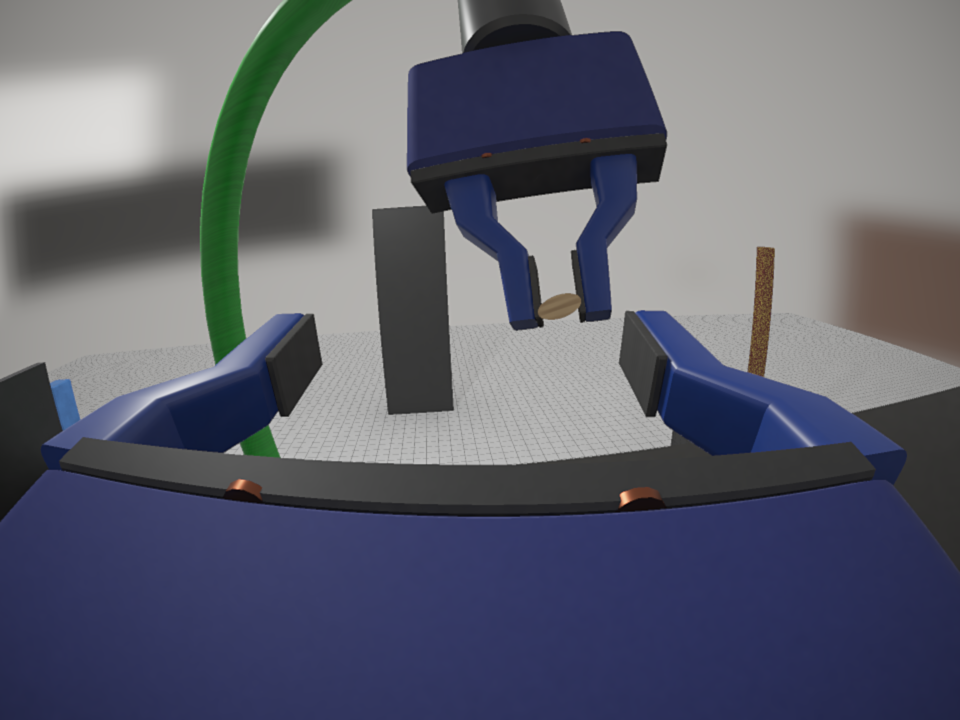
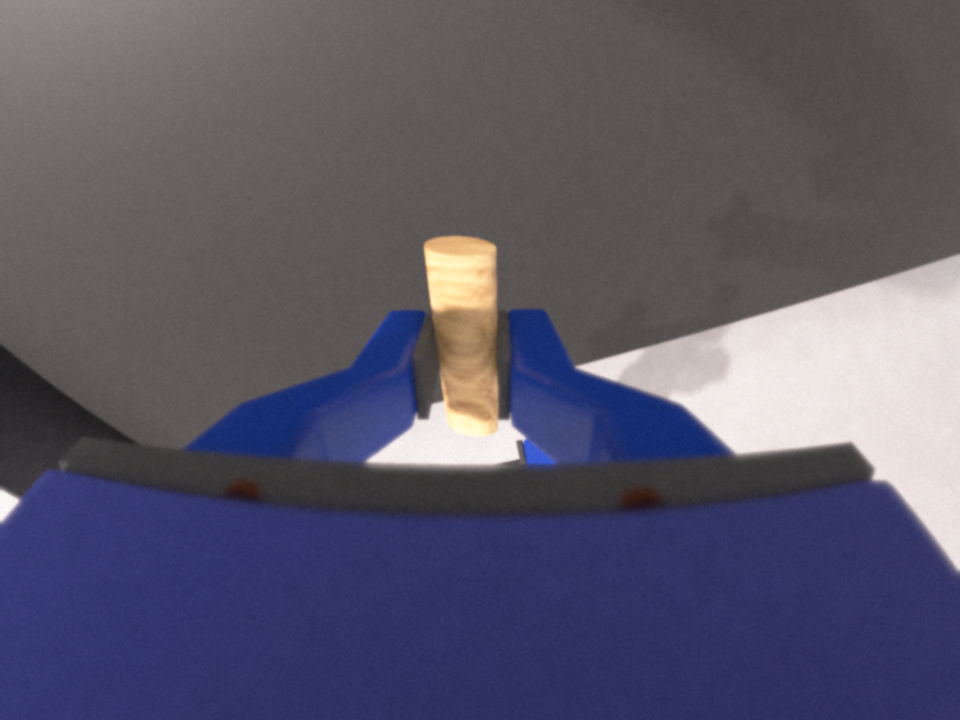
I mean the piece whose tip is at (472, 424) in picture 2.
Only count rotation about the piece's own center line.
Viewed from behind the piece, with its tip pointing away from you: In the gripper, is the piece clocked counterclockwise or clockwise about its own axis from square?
clockwise
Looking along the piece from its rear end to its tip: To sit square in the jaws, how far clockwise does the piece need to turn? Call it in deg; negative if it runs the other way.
-13
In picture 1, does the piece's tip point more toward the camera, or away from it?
toward
